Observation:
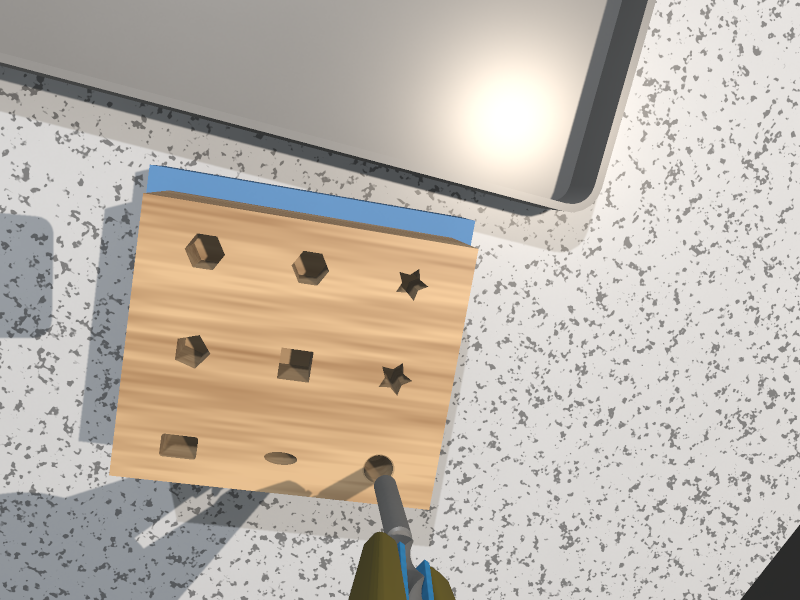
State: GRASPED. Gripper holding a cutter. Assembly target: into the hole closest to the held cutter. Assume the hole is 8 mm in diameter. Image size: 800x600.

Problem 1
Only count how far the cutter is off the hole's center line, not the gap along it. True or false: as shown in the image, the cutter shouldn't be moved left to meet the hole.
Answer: False
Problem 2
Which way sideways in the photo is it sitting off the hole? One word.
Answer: right
